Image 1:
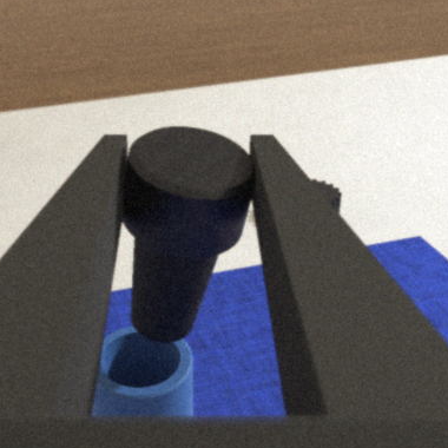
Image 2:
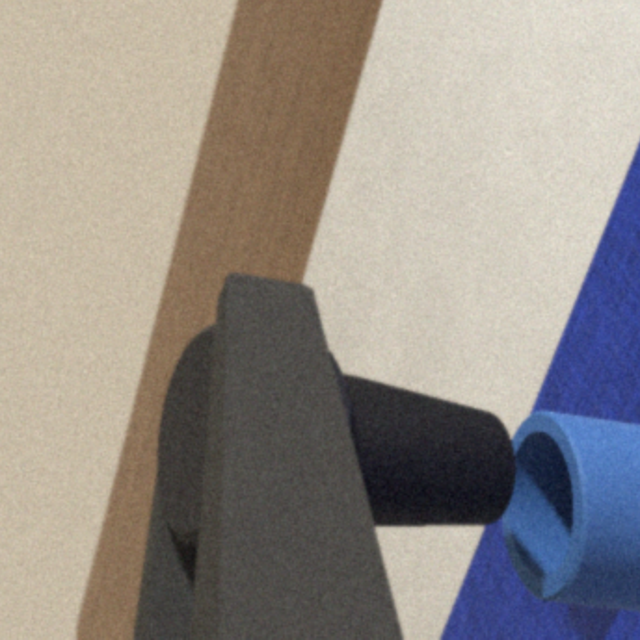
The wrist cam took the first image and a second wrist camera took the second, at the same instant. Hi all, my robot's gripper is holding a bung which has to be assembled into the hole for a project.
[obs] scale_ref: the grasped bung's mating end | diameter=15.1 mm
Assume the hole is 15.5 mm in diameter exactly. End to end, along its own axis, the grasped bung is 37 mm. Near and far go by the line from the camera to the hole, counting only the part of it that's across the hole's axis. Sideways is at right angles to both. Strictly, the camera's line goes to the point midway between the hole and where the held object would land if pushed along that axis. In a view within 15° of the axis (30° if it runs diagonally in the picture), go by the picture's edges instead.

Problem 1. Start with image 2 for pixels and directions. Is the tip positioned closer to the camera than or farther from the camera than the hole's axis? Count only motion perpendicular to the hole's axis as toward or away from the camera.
closer
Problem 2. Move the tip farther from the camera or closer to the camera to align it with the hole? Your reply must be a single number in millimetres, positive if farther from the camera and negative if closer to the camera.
3.2
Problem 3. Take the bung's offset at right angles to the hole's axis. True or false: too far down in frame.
False
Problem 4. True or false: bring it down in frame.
True
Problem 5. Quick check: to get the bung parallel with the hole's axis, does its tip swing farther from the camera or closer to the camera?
closer
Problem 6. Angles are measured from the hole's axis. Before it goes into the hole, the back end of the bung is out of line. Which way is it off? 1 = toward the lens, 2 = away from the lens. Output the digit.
1
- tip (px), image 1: [162, 318]
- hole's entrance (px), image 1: [140, 358]
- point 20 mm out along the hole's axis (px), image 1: [137, 272]
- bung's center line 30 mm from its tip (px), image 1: [188, 188]
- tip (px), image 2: [482, 466]
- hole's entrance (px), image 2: [538, 501]
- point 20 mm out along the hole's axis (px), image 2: [380, 481]
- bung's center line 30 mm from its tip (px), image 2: [249, 436]
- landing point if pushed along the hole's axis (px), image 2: [552, 476]
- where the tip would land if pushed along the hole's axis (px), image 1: [162, 355]
